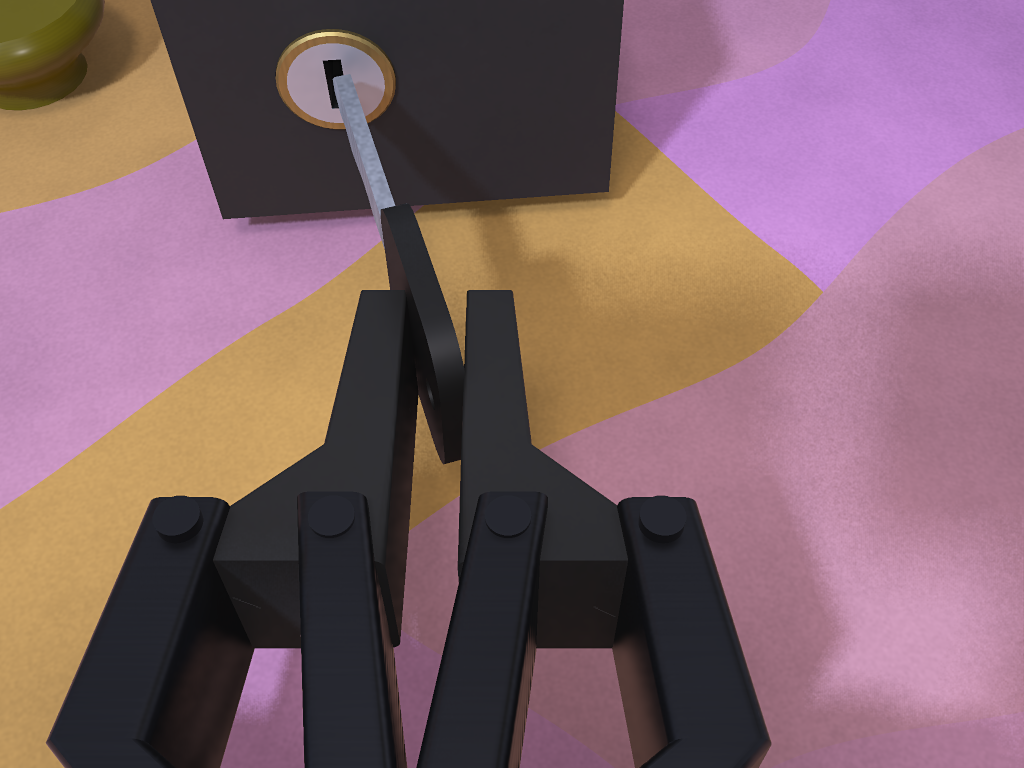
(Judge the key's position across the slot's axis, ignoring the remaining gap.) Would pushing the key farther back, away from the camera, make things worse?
No

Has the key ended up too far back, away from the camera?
No

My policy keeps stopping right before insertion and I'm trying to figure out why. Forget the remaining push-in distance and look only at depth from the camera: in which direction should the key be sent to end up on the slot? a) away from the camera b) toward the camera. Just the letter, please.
a

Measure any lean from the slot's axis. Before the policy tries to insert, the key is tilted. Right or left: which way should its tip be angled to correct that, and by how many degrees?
Right, 13 degrees

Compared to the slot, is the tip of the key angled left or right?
Left.

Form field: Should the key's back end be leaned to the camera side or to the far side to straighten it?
The back end should be leaned 3° to the camera side.

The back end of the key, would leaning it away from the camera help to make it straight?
No

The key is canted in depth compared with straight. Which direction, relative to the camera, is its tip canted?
Toward the camera

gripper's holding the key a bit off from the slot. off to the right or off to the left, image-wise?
to the right

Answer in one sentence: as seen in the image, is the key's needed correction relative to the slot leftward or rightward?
Its needed correction is leftward.
